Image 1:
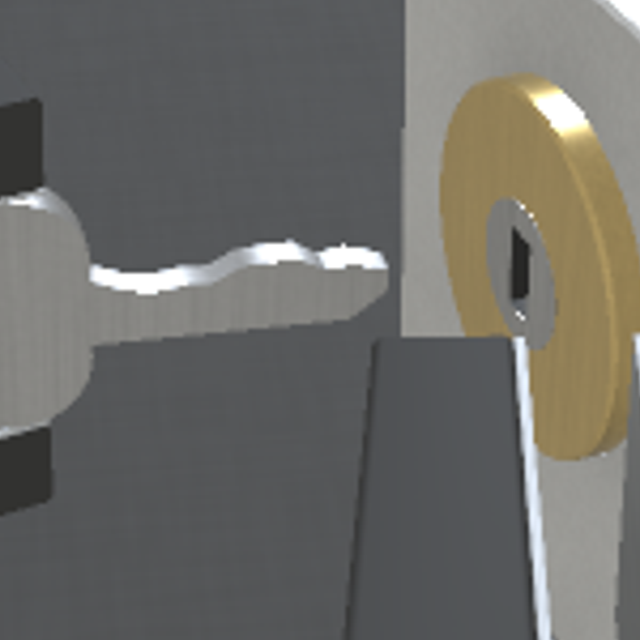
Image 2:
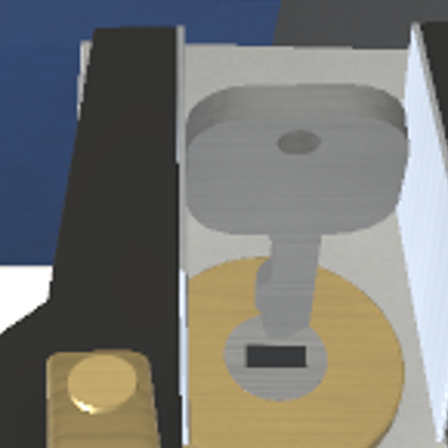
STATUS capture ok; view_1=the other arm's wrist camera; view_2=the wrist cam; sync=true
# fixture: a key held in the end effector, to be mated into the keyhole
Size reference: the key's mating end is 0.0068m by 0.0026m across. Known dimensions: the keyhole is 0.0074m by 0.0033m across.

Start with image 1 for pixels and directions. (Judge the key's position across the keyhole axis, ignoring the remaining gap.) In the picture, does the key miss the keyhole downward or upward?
It misses upward in the picture.
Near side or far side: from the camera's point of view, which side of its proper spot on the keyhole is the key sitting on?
Far side
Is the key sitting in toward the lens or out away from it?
out
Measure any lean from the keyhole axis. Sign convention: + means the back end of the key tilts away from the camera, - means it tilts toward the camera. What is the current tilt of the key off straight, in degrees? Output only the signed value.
+5
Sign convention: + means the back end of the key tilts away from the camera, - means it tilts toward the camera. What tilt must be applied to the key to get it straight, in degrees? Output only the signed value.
-5
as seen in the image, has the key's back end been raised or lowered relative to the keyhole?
it's been raised.
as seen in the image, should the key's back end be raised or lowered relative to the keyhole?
it should be lowered.
